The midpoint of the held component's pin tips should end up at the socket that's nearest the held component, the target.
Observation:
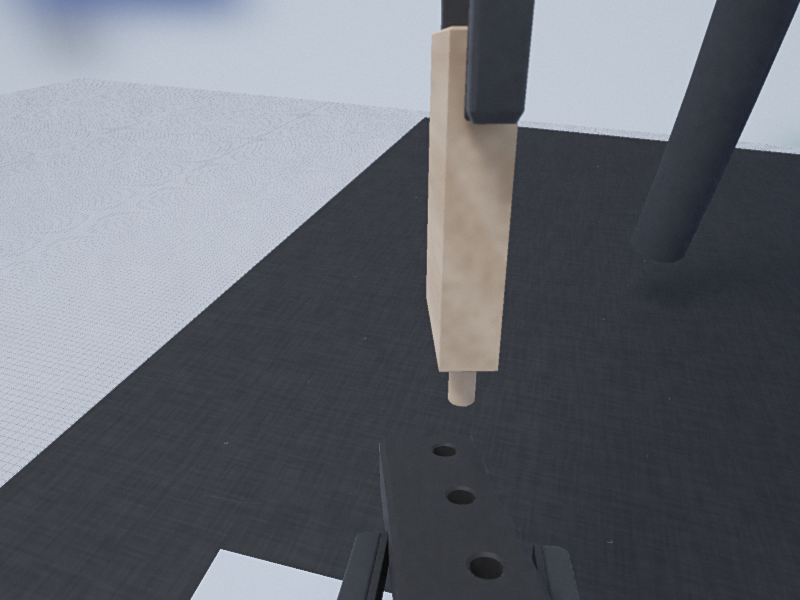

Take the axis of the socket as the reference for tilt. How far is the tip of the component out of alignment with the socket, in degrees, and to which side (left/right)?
1.7 degrees, left
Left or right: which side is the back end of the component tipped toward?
Right
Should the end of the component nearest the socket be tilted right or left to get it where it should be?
right
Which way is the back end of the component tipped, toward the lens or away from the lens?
Toward the lens
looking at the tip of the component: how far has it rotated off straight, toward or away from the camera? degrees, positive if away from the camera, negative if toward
+11.4°
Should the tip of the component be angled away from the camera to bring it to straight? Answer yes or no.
no
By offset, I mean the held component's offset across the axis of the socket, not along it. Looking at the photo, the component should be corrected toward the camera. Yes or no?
No
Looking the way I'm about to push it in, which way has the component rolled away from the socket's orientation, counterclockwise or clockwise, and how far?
Clockwise, 4.0°.
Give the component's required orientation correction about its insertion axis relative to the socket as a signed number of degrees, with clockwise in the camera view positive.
-4.0°
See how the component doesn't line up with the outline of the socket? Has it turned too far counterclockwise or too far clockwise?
clockwise
